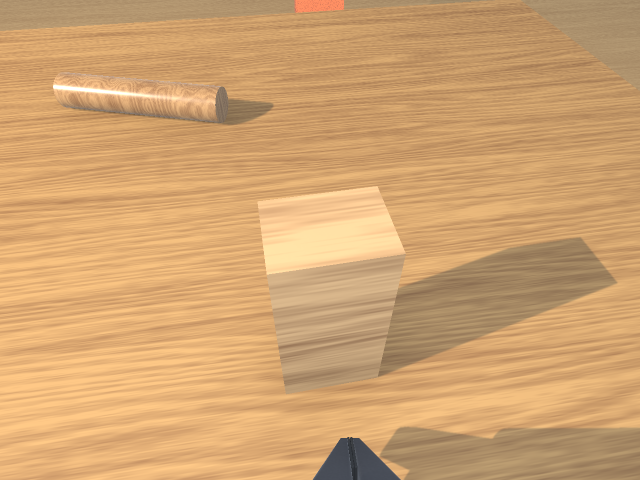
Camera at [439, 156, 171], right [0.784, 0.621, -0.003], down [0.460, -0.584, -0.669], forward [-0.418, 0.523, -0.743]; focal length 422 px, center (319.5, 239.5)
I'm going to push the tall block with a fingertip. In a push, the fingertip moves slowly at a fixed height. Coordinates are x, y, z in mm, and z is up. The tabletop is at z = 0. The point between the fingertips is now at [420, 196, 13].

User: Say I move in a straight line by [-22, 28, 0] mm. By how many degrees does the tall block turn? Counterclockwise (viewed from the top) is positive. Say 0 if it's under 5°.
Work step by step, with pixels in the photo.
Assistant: The push goes from [349, 450] to [346, 355].
In the photo, it goes mostly up.
The center of mass is at [326, 302]. Projected to the push's height, it's at [325, 339].
The push's line passes right of the center of mass.
Pushing up, right of the center of mass, turns it counterclockwise.
Answer: 13
